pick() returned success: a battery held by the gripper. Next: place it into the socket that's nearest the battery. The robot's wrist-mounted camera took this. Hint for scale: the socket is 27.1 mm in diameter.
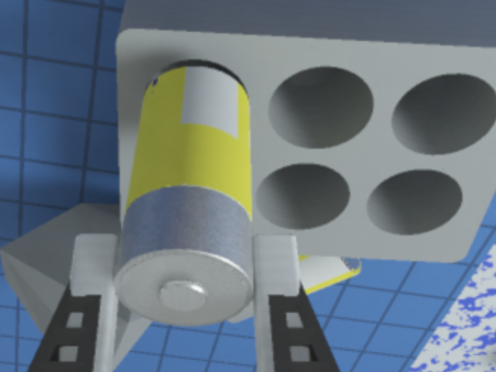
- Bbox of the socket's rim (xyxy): [143, 59, 248, 142]
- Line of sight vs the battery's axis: 43°
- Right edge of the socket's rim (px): [248, 104]

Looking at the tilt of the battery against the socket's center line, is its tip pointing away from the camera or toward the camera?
Toward
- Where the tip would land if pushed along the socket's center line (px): [196, 90]
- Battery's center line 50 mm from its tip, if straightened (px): [189, 277]
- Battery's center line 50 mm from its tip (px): [183, 292]
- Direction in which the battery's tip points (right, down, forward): [0.05, -0.64, 0.76]
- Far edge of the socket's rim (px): [194, 142]

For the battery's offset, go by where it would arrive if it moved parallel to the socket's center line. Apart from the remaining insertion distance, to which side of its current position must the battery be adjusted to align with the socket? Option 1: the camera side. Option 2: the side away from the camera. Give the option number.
2

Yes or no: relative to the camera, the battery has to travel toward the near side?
No

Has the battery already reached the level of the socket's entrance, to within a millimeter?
No
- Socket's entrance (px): [195, 103]
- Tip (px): [196, 106]
